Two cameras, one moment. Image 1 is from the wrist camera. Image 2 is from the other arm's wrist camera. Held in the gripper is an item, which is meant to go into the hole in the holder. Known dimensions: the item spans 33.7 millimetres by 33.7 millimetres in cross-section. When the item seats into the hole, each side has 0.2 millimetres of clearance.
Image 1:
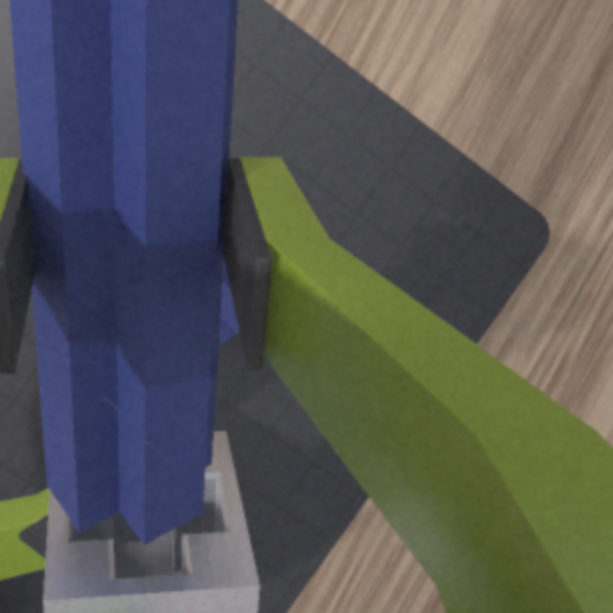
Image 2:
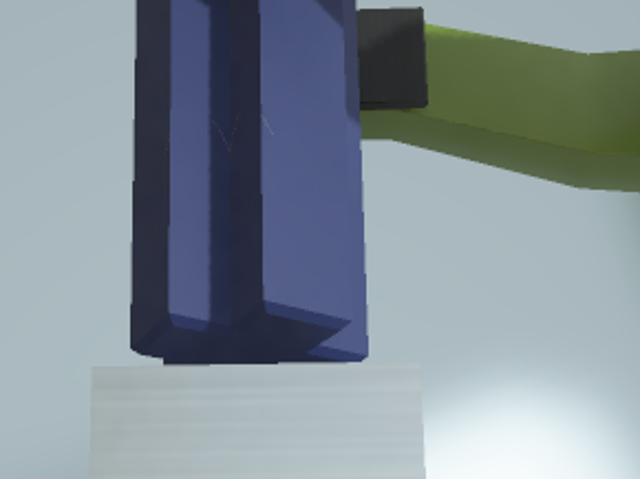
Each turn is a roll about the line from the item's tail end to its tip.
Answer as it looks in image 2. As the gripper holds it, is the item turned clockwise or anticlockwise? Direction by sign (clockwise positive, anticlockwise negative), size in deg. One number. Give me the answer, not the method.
31.5
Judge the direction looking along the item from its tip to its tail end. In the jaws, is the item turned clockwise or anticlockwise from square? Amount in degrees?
31.5 degrees clockwise
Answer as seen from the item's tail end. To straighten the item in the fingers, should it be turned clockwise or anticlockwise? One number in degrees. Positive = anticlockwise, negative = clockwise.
-31.5
